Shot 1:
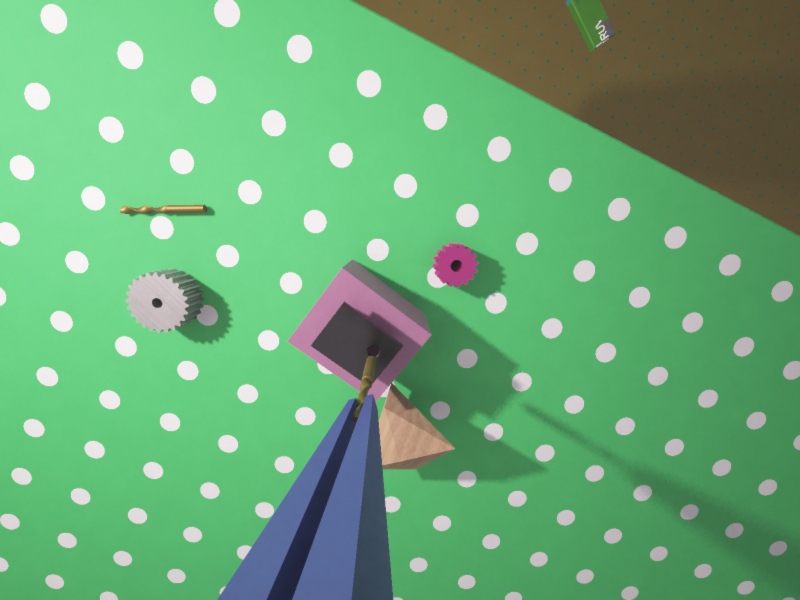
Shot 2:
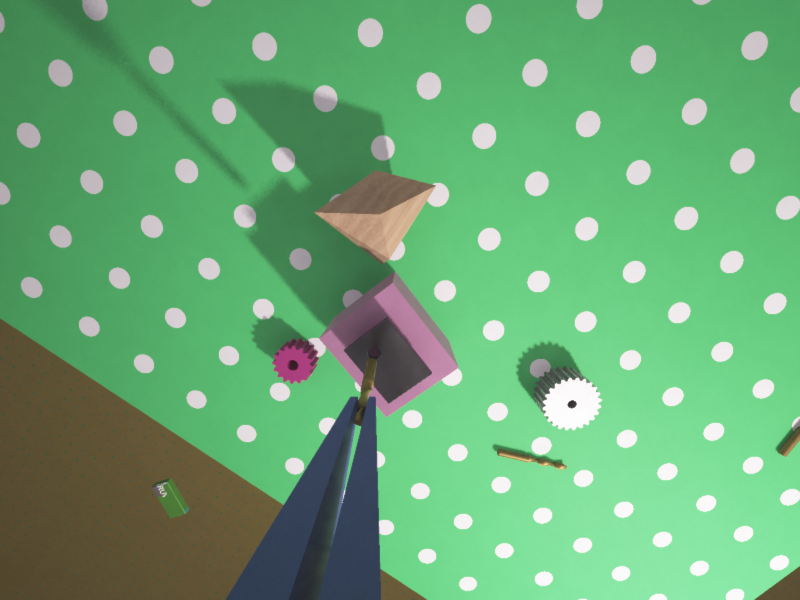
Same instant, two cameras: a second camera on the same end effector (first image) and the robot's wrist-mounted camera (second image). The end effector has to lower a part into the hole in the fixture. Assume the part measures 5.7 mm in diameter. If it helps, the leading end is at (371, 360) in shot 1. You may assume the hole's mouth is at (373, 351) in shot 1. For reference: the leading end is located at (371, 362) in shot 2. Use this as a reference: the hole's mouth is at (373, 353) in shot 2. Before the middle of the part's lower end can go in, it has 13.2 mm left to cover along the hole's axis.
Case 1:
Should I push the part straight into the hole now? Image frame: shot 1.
Yes. It's lined up and straight, so slide it straight in.
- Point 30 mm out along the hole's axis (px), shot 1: (369, 372)
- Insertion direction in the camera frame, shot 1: [-0.01, -0.21, 0.98]
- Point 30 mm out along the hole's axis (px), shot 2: (368, 375)
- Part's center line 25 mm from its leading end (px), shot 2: (367, 382)
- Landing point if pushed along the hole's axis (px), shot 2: (374, 353)
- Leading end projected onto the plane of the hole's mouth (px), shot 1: (373, 351)

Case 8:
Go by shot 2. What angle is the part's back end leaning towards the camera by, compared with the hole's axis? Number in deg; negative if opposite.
0

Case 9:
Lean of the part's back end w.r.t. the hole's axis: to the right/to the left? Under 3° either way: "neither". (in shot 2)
neither
